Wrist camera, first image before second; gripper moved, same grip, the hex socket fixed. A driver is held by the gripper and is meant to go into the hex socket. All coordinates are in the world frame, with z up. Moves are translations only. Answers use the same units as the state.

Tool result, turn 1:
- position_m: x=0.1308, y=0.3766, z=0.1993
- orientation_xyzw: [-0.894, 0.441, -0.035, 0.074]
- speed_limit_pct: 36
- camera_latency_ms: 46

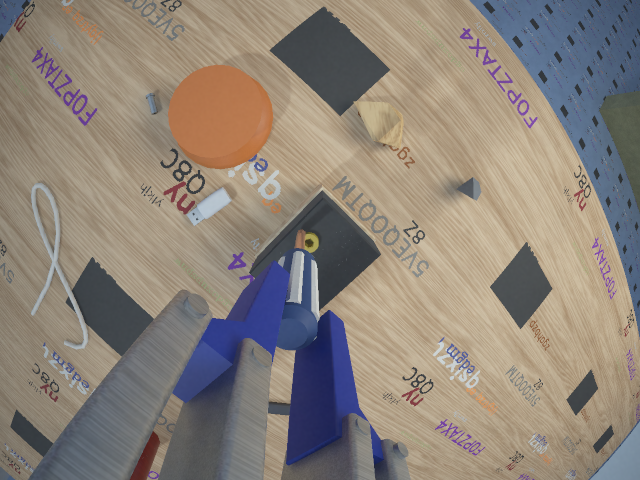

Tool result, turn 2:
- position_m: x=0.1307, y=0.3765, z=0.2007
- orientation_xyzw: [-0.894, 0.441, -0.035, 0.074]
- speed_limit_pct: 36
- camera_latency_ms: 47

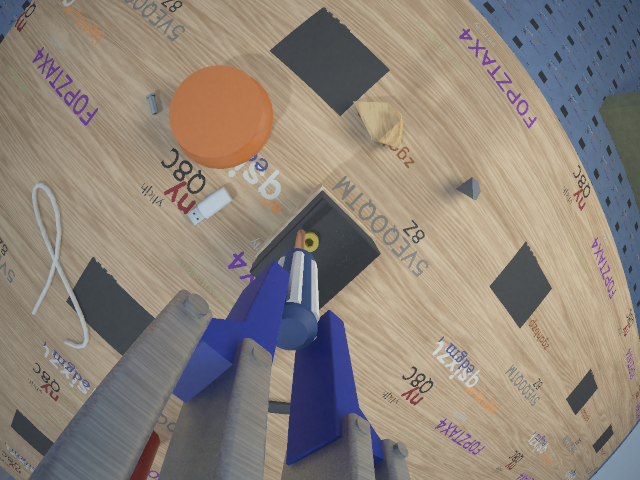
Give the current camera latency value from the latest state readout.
47 ms
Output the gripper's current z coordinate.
0.2007
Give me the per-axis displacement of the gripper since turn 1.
x=-0.0001, y=-0.0001, z=0.0014
